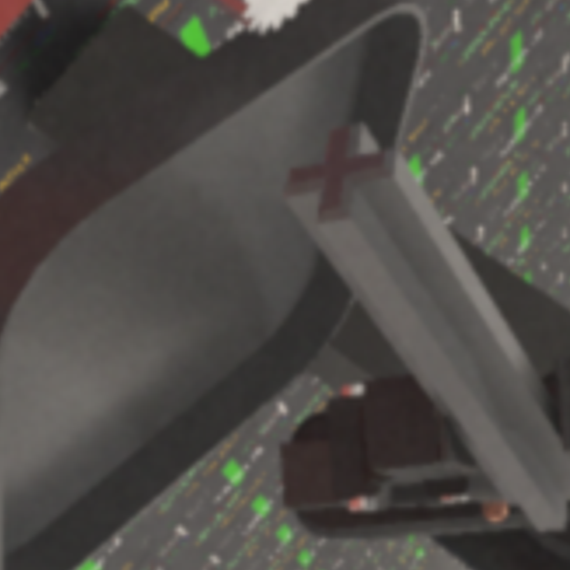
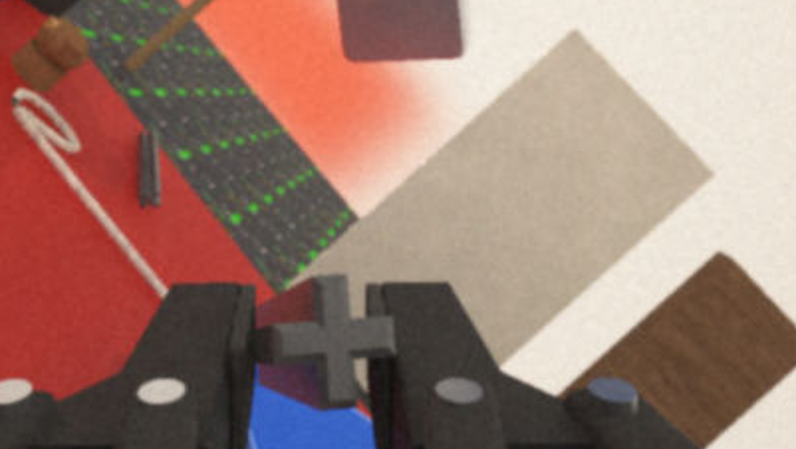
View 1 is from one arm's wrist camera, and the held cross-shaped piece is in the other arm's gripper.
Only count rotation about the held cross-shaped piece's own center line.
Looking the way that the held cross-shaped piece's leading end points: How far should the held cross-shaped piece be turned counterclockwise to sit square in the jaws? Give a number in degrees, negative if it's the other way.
-4
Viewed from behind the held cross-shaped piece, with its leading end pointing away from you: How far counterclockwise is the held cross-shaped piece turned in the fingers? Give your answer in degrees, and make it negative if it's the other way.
4
